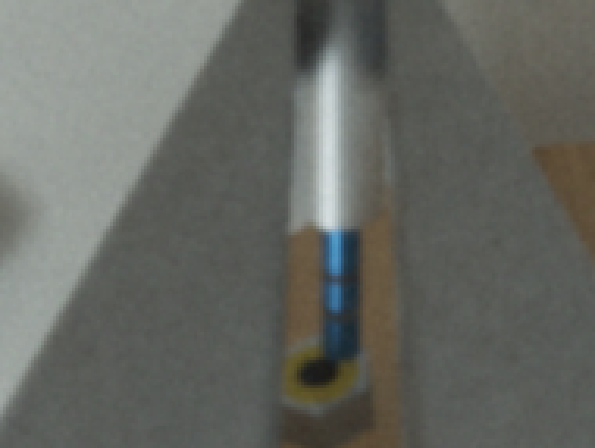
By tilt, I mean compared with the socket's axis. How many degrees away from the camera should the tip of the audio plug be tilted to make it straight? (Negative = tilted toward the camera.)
4°
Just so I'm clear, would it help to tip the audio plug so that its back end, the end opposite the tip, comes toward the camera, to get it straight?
Yes
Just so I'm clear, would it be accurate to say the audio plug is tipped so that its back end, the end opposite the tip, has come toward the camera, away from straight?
No
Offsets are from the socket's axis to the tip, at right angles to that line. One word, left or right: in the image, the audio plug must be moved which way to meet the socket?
left
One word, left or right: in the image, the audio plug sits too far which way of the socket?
right
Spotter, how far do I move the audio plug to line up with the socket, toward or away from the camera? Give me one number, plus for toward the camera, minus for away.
-0.7 mm
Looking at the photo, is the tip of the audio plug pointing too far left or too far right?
It's pointing too far left.
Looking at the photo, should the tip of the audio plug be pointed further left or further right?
It should be pointed further right.
